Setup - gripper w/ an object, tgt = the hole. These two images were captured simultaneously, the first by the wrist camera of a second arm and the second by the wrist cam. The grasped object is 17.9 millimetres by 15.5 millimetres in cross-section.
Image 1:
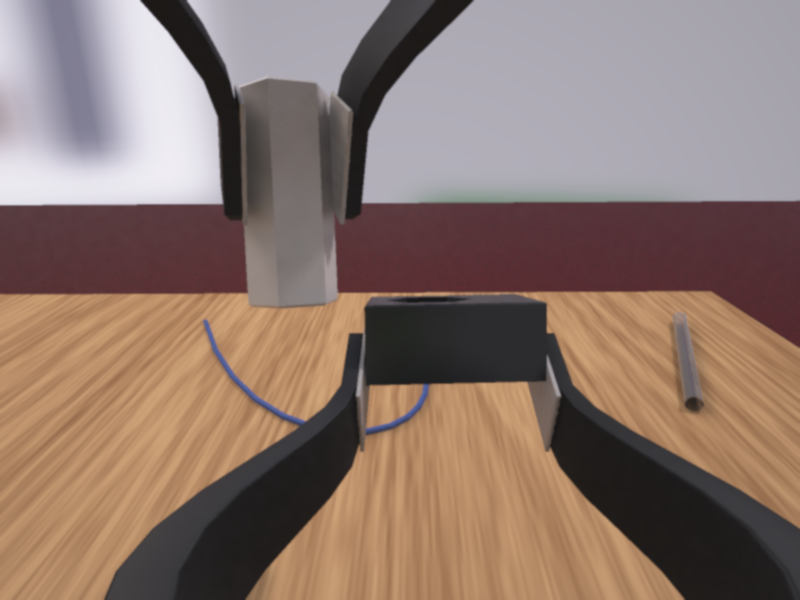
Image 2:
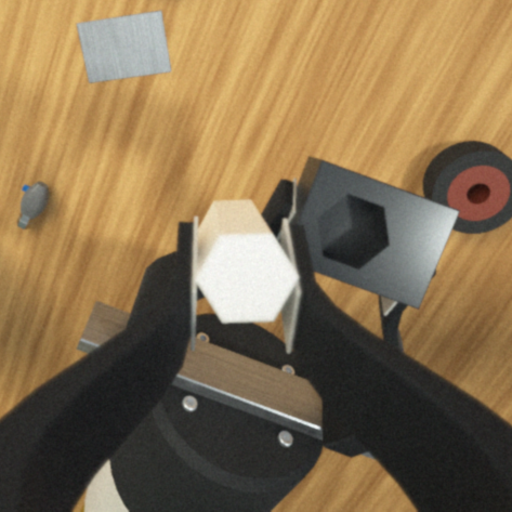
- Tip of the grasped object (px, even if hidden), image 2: [233, 231]
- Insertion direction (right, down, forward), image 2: [-0.01, -0.11, 0.99]
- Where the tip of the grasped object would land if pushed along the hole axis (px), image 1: [294, 305]
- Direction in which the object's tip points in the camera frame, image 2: [0.01, -0.12, 0.99]
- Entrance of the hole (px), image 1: [429, 299]
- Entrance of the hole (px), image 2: [353, 231]
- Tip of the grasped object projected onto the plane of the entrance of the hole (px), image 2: [232, 231]
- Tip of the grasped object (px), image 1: [294, 304]
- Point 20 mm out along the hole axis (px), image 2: [380, 249]
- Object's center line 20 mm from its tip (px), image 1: [289, 203]
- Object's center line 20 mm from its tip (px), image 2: [238, 250]

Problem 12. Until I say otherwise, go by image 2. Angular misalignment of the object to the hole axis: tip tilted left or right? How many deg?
Right, 1.1°
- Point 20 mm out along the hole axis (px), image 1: [427, 208]

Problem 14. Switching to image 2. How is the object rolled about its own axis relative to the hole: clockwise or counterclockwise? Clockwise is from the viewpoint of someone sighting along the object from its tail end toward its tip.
Counterclockwise

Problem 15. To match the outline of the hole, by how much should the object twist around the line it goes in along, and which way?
Clockwise, 21.9°.

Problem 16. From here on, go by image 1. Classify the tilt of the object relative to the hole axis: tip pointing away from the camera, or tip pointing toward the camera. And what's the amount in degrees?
Away, 0.9°
